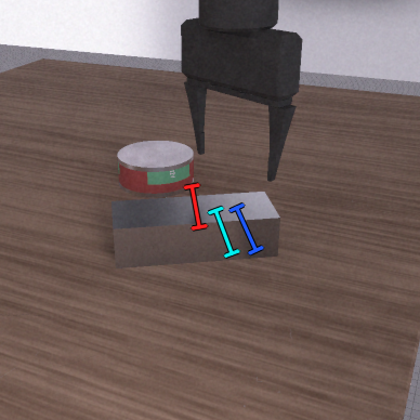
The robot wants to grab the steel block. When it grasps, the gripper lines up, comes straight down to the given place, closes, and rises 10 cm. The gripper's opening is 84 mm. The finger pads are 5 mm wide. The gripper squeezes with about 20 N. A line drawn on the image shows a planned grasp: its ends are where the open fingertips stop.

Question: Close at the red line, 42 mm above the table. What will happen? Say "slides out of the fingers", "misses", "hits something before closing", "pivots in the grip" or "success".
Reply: misses
